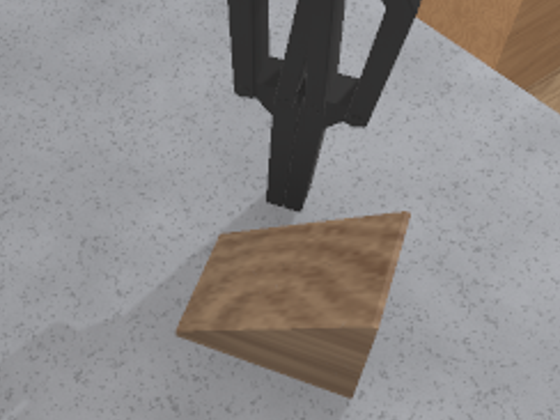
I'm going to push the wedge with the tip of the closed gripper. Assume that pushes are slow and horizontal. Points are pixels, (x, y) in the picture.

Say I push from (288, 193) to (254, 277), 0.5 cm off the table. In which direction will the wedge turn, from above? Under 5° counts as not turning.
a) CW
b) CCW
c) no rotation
b
